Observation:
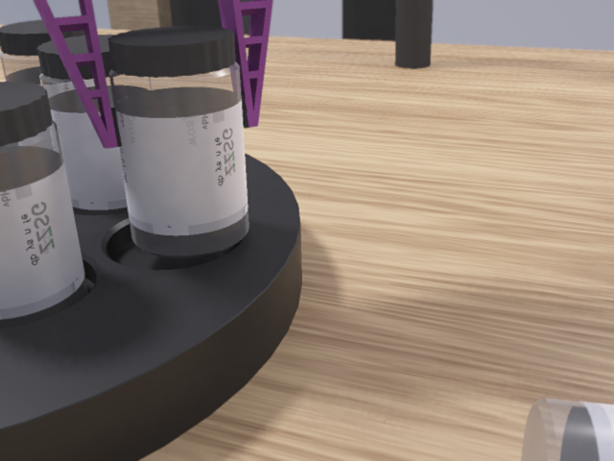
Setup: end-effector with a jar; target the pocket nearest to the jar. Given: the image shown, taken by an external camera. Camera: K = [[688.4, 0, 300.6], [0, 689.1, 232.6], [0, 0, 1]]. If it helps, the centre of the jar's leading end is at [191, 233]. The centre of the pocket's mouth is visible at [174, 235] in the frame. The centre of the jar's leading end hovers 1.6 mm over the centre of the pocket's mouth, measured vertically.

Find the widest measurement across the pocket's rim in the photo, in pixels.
136
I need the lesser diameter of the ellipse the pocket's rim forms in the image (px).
58
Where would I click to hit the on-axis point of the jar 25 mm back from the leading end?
[186, 184]
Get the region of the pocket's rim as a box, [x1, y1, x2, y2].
[105, 208, 240, 267]
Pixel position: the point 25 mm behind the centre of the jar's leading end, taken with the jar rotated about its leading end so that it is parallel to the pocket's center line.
[186, 184]
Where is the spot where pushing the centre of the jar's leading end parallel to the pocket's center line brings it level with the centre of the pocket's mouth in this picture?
[191, 236]
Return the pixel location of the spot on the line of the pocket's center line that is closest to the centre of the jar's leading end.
[173, 232]
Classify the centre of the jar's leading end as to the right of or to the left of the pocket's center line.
Right
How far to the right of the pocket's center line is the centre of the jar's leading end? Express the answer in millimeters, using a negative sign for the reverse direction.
8.1
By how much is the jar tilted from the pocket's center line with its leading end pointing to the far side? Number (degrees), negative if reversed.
-1
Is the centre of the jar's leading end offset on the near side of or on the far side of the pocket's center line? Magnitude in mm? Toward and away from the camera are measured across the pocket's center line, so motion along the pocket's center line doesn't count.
3.7 mm to the near side
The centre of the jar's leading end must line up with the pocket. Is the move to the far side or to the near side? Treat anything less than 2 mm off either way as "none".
Far side
